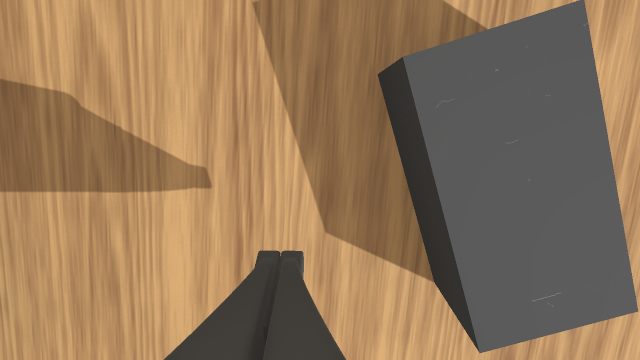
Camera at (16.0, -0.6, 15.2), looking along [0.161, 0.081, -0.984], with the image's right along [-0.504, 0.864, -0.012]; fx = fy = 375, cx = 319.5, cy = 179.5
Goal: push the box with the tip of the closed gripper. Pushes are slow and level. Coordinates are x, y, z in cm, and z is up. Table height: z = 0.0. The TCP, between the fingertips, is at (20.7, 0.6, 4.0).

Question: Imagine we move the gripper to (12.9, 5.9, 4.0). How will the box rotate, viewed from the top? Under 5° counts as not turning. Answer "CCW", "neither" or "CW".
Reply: CW

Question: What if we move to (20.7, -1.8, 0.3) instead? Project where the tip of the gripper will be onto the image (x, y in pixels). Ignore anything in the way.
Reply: (240, 197)

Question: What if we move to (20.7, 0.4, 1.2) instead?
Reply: (284, 229)

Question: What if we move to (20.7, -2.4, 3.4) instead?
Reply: (203, 208)

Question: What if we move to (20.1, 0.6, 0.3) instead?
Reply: (299, 212)

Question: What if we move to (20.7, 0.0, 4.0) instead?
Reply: (265, 250)
